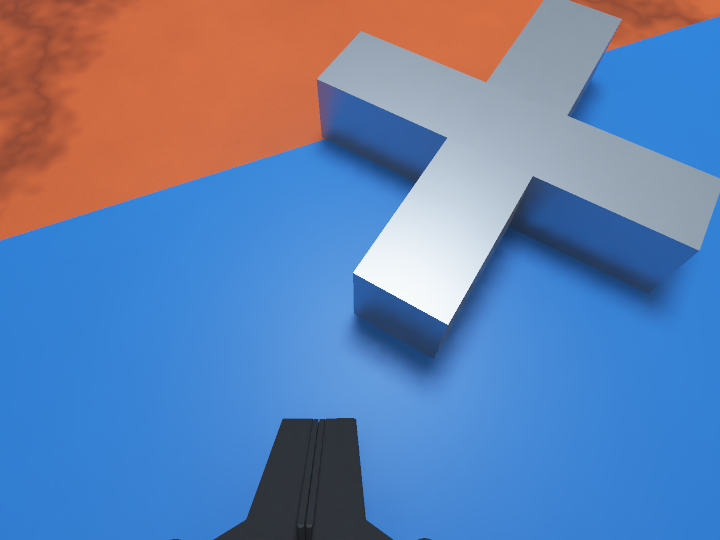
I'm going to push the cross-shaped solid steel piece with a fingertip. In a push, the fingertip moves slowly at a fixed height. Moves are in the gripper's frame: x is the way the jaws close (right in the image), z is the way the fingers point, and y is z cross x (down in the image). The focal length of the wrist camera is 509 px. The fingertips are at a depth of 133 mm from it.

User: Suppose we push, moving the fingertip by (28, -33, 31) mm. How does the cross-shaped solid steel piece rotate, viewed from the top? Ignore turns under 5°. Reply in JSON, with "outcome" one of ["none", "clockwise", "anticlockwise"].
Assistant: {"outcome": "none"}

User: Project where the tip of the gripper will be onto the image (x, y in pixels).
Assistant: (418, 281)

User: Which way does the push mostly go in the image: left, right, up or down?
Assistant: up

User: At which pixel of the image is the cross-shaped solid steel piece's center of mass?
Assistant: (497, 155)

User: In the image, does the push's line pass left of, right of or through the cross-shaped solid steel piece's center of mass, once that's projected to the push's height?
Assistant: Through it
